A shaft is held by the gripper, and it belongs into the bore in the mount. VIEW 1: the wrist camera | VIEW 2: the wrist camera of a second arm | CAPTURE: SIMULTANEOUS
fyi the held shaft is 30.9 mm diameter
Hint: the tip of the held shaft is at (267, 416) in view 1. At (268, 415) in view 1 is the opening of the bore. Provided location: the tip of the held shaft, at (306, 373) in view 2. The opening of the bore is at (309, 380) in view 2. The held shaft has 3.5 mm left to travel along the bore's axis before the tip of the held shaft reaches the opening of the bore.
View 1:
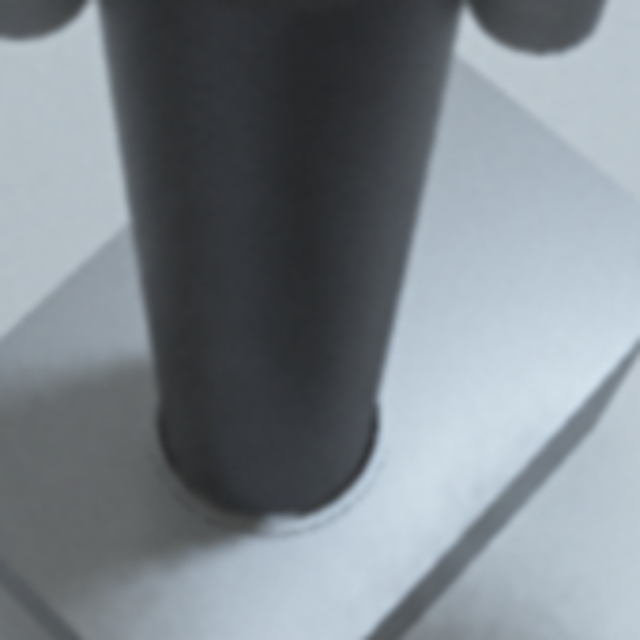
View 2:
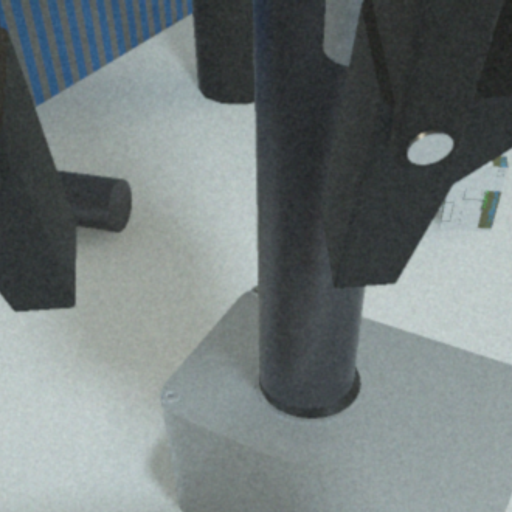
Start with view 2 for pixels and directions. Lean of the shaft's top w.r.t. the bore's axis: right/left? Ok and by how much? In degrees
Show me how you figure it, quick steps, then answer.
Leading end at (306, 373)
50 mm back along its center line: (313, 248)
If it were straight, that would be at (313, 248)
The difference has a component of 0.0 px right
At about 3.65 px/mm, that's 0.0 / 3.65 = 0.0 mm
Its top leans asin(0.0 / 50) = 0° that way
So: 0°
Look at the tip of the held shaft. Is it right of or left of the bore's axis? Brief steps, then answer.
Leading end at (306, 373), bore at (309, 380)
Gap along the axis ≈ 3.5 mm
Pushed straight in, it lands at (305, 380)
Its miss has a component of 3.7 px left
Scale that way ≈ 3.04 px/mm
Offset = 3.7 / 3.04 = 1.2 mm
So: Left
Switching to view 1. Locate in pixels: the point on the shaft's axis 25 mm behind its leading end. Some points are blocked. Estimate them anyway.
(269, 354)
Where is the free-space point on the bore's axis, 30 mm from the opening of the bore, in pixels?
(270, 341)
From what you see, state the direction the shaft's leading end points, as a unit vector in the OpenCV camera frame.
[-0.06, 0.43, 0.90]
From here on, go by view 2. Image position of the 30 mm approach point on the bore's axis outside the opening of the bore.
(313, 311)
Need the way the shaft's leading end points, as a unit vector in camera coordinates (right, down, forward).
[0.07, 0.68, 0.73]
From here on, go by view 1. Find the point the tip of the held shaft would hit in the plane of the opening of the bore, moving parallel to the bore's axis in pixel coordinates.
(267, 423)
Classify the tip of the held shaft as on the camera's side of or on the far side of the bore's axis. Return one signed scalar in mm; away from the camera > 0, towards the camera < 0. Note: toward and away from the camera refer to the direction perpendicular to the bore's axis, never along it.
-1.2
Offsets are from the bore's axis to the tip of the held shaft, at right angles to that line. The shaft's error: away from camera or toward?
Toward the camera.
